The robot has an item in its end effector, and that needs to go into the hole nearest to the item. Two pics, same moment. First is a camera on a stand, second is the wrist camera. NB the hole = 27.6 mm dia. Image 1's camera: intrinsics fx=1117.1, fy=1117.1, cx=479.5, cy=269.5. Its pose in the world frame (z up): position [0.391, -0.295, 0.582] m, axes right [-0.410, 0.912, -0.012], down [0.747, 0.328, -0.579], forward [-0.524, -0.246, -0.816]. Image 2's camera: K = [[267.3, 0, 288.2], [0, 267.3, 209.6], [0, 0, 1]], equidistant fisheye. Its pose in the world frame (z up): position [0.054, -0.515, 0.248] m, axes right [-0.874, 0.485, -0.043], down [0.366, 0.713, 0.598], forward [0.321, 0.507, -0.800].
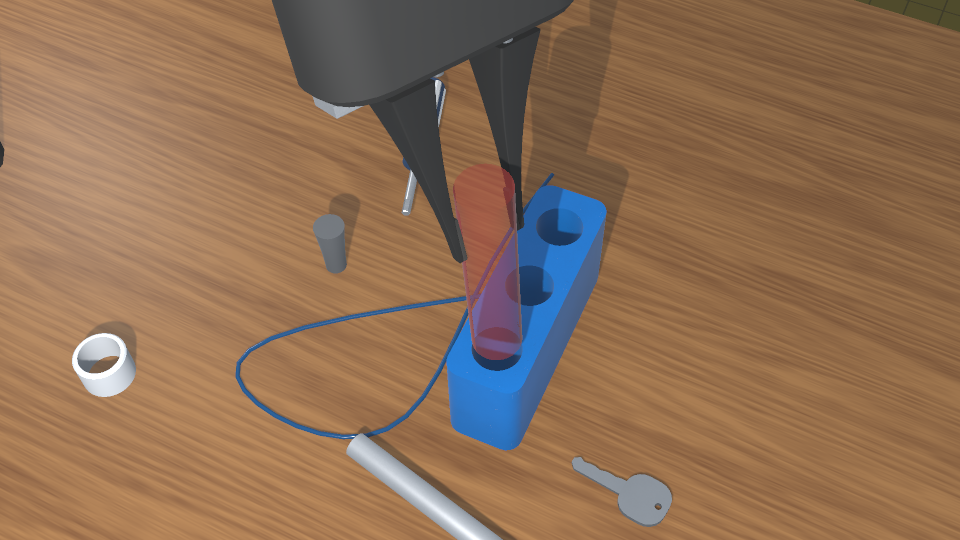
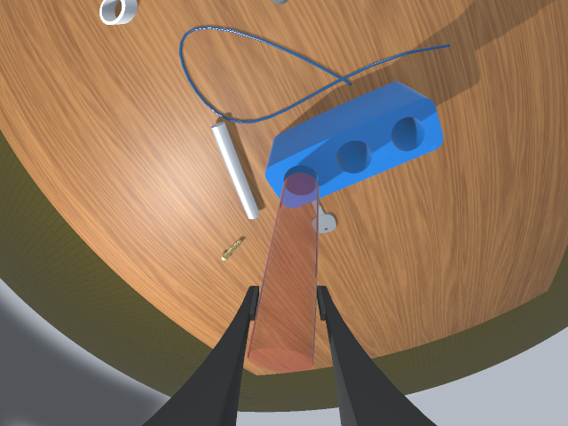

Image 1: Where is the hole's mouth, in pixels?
[497, 348]
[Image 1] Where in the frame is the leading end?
[497, 338]
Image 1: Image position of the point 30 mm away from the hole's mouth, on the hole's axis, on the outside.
[497, 318]
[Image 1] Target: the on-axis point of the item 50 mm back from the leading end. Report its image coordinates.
[492, 288]
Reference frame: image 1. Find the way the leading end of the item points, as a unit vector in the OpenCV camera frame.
[0.06, 0.55, 0.83]
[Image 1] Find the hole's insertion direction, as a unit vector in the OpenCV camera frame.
[0.01, 0.58, 0.82]
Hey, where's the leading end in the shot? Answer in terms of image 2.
[301, 187]
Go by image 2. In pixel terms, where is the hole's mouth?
[301, 180]
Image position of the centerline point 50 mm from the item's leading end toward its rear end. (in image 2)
[296, 231]
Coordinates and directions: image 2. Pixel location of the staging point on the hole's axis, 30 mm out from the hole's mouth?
[300, 202]
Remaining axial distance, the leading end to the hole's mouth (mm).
10 mm
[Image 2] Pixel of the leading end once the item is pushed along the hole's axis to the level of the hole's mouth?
[301, 180]
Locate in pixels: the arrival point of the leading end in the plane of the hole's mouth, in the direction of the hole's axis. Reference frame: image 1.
[497, 348]
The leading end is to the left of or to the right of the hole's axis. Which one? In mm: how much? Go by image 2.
0 mm
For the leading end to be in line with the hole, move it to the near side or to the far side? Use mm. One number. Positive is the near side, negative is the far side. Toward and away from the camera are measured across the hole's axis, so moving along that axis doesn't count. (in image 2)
0
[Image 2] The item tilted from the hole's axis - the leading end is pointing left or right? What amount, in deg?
Right, 3°
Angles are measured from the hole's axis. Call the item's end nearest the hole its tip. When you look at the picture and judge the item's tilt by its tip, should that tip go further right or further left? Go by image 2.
The tip should go further left.
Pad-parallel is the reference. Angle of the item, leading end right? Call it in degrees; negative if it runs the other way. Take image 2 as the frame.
6
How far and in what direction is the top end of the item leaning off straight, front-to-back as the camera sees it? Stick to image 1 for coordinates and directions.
2° toward the camera
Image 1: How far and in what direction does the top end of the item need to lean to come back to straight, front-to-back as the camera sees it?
2° away from the camera
